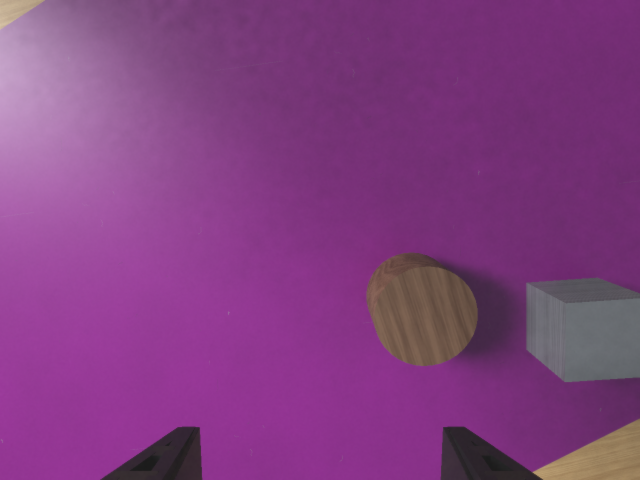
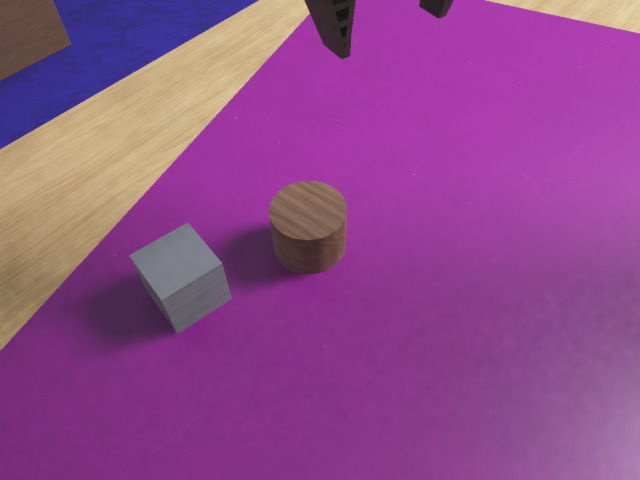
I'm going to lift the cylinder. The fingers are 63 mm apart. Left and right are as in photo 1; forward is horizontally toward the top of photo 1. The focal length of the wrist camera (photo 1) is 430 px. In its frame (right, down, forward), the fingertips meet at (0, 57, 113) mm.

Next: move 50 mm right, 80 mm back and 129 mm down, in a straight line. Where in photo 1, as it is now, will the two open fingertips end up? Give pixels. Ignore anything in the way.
(352, 439) and (460, 439)

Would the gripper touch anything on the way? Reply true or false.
false

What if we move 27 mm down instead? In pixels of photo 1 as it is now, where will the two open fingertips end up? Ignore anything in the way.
(224, 402) and (418, 402)

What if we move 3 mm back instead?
(202, 466) and (440, 466)

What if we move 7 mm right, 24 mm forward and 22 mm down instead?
(241, 339) and (448, 339)
